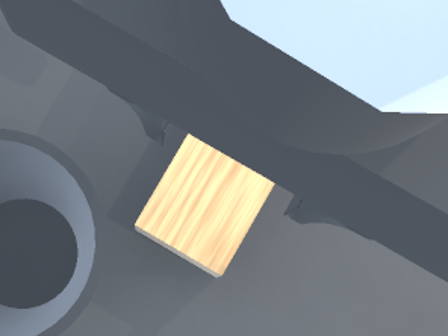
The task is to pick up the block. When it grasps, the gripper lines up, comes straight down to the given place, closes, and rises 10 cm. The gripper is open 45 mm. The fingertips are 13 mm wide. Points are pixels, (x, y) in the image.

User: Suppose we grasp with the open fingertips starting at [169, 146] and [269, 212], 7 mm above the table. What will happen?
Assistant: It's held firmly, and lifts cleanly.
